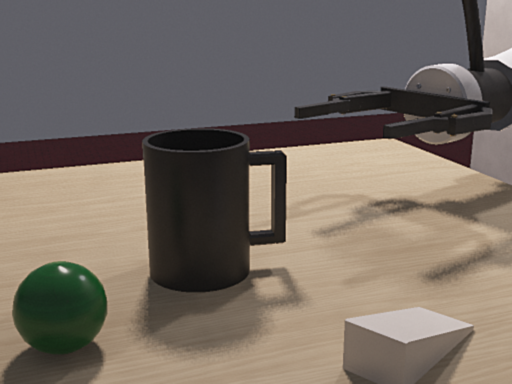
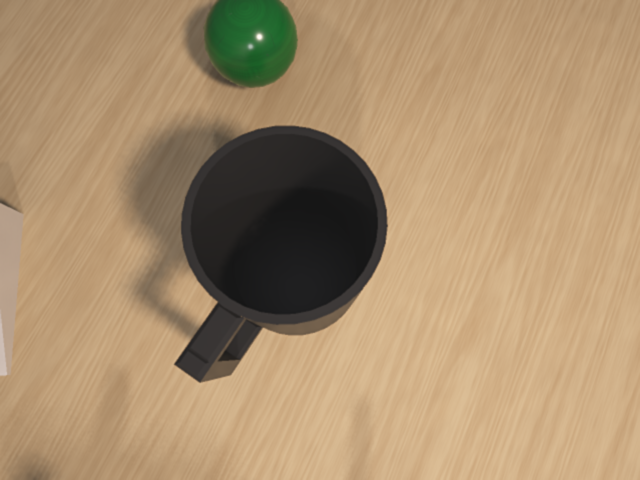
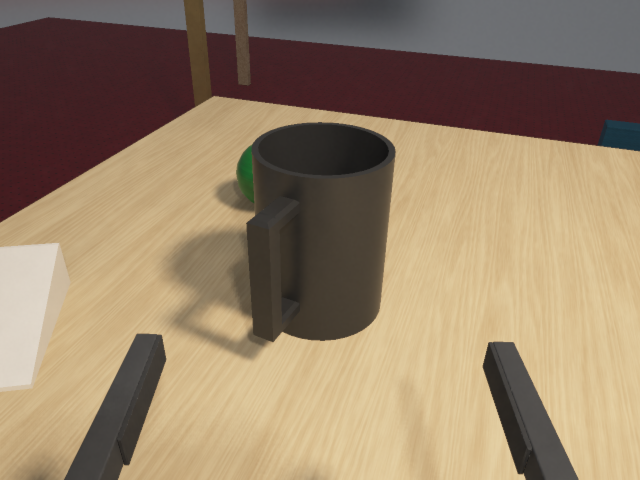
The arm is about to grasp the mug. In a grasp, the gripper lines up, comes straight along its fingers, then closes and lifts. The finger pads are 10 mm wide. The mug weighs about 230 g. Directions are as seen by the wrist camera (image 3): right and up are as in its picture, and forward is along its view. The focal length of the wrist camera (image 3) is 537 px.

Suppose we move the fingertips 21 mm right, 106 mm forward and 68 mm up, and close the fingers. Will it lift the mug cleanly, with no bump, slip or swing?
No

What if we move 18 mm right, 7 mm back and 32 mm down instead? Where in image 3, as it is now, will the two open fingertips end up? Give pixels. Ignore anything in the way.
[221, 462] and [555, 470]

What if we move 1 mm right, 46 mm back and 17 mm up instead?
[109, 310] and [555, 320]

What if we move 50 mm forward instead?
[201, 321] and [445, 327]

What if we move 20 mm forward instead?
[181, 335] and [467, 341]
